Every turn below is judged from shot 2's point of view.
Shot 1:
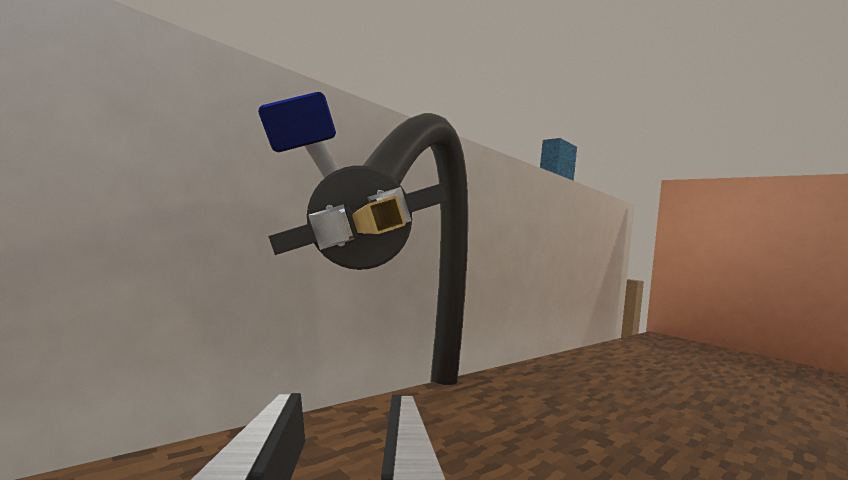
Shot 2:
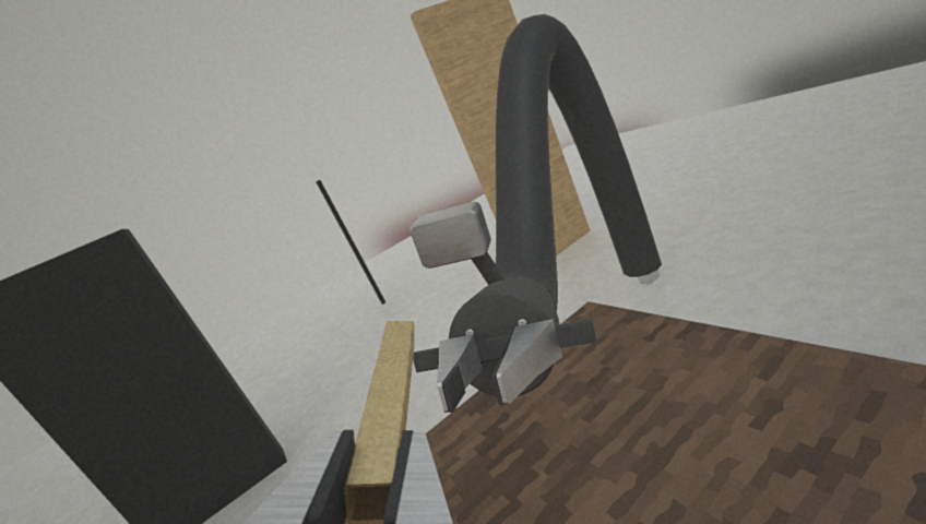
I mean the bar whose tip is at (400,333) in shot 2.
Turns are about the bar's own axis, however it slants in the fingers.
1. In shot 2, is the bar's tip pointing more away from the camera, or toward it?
Away
